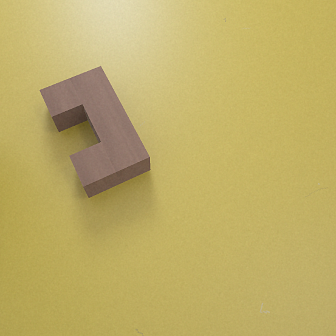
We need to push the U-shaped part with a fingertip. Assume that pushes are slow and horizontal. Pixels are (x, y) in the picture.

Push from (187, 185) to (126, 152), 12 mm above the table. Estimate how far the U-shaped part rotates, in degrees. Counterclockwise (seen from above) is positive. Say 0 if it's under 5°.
0
